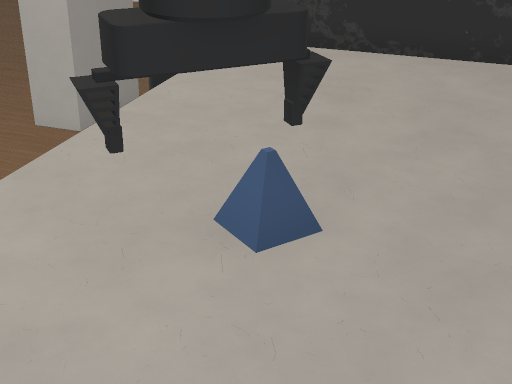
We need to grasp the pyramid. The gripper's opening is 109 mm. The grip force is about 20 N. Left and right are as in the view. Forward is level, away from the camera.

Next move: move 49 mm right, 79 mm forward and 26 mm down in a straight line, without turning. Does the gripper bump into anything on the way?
No.
